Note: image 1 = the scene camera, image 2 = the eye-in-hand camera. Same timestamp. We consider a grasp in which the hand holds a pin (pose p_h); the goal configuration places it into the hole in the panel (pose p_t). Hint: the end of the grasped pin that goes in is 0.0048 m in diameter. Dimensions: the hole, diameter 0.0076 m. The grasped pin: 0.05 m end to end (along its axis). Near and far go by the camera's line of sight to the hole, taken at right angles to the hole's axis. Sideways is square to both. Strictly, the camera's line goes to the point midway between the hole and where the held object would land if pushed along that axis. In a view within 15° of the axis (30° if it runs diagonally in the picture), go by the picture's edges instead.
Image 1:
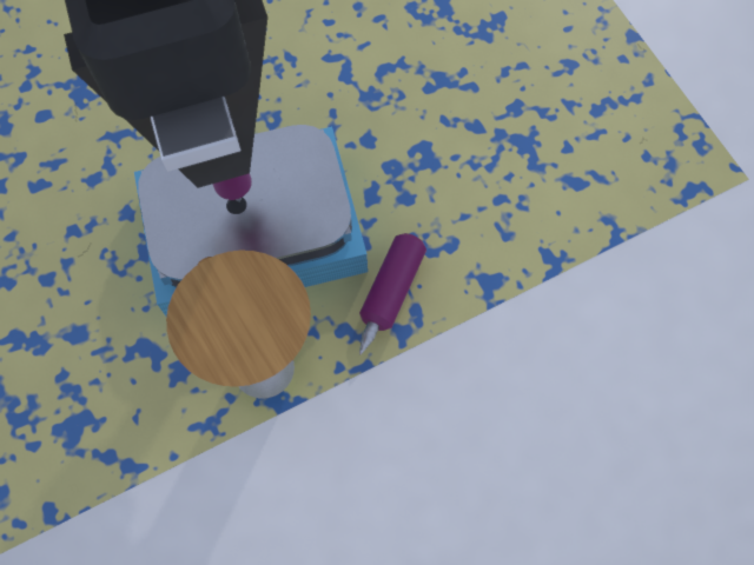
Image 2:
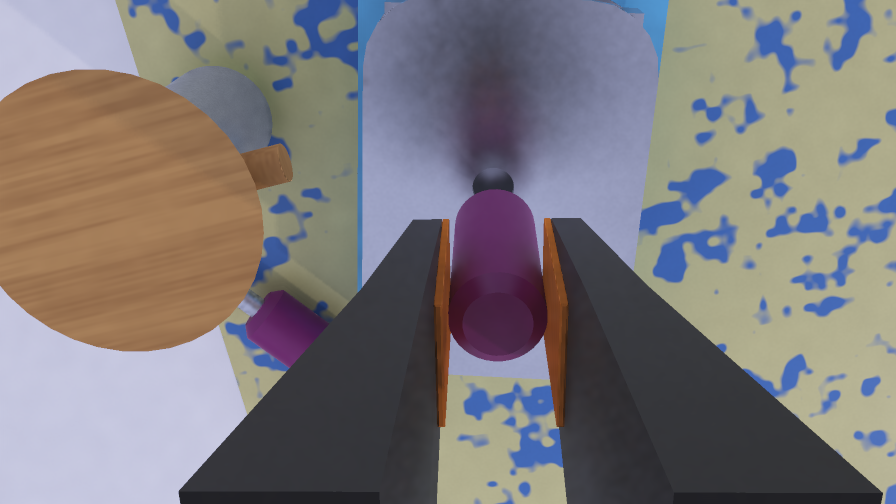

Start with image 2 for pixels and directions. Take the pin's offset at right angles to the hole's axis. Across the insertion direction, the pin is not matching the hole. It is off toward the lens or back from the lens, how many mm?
Back from the lens, 1.4 mm.
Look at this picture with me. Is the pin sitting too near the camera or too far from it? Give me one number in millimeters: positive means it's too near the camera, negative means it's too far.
-1.4 mm
